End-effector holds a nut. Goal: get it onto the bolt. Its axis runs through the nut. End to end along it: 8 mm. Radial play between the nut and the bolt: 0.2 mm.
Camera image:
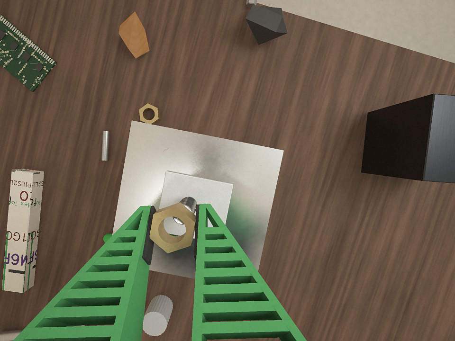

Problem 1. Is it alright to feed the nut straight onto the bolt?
Yes. It's lined up and straight, so guide it straight on.
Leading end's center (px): [176, 223]
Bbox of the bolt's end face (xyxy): [172, 204, 192, 224]
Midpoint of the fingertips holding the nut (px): [176, 209]
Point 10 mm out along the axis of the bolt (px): [178, 220]
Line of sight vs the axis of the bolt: 16 deg
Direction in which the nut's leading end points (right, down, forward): [0.00, -0.07, 1.00]
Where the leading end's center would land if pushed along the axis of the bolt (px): [182, 214]
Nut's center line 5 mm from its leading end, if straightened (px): [173, 227]
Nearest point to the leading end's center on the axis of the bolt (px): [176, 223]
